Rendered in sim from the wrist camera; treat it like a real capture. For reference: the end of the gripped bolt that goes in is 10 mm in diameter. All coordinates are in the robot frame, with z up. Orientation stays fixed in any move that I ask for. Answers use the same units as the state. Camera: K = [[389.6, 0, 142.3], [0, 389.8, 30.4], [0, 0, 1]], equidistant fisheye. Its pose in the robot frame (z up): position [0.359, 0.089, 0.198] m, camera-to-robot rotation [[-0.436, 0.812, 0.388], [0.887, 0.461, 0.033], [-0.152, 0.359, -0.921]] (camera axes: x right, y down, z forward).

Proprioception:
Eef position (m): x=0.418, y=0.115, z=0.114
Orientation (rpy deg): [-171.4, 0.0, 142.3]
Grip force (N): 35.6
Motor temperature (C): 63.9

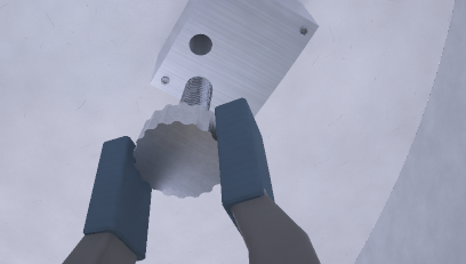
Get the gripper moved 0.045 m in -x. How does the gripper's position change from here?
x=-0.045, y=0.000, z=0.000
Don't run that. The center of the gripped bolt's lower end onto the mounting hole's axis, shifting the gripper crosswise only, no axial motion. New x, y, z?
x=0.420, y=0.116, z=0.114
